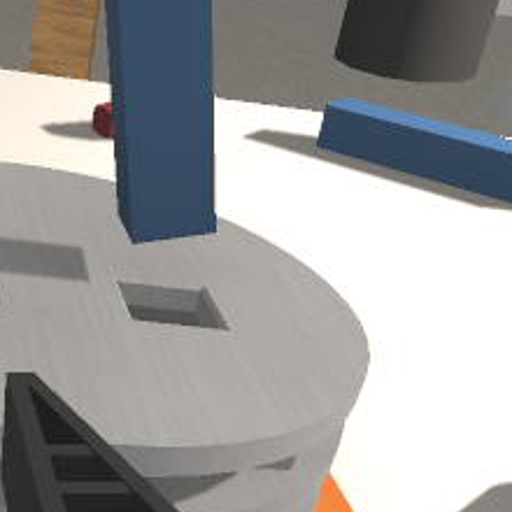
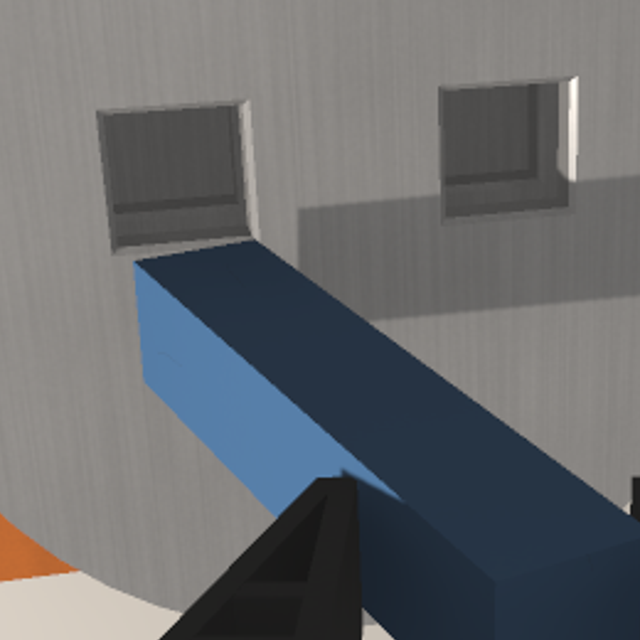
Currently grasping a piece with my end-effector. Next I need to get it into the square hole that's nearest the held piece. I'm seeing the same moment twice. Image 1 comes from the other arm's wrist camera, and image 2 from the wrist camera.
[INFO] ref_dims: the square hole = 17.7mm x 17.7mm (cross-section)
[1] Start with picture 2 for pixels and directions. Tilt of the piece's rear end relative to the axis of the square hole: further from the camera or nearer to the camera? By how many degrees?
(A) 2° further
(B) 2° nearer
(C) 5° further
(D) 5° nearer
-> C
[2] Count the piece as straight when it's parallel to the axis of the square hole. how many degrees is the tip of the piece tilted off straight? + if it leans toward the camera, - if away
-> +5°
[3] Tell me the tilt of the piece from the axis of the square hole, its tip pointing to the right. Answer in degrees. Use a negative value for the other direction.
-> -15
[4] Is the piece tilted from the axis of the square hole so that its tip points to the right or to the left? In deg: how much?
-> left, 15°
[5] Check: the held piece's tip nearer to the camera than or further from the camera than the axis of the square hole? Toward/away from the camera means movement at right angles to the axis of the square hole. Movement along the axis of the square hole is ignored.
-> further
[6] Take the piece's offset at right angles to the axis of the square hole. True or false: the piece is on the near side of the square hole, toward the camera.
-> False
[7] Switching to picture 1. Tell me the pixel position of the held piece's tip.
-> (165, 223)
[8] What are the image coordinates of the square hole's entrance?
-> (169, 302)
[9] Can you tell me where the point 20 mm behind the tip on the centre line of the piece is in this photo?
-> (161, 128)
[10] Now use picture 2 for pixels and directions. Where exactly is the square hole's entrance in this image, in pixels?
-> (180, 178)
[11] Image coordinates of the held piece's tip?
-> (199, 310)
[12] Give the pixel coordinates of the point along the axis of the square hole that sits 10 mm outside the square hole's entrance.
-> (187, 200)
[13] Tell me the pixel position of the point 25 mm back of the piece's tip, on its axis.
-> (281, 381)
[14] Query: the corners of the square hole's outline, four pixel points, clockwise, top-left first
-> (103, 116), (243, 106), (253, 237), (118, 249)
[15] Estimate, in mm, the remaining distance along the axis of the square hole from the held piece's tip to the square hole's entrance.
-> 11 mm
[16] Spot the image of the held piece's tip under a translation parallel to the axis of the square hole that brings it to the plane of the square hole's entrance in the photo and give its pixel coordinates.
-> (191, 283)
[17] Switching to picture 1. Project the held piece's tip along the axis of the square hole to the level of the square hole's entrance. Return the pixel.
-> (152, 270)
